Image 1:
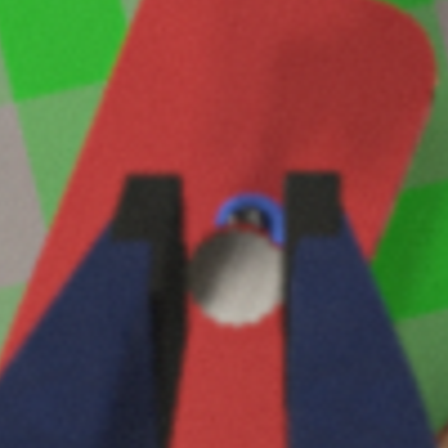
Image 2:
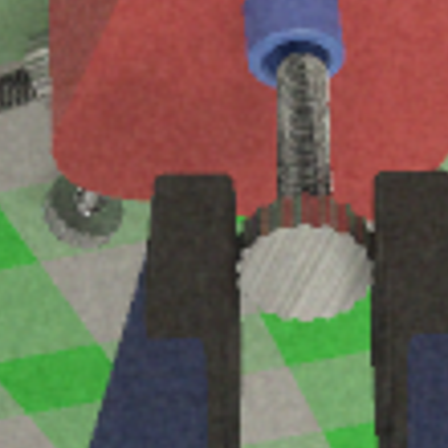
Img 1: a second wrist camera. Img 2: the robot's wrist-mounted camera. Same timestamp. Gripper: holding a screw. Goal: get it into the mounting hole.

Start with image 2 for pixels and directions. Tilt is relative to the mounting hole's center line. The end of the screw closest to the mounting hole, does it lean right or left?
It leans right.
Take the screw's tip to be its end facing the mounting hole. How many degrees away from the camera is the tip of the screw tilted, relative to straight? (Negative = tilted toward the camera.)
14°
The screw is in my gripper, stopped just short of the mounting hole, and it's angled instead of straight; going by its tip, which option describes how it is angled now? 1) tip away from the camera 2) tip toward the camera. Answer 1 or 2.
1
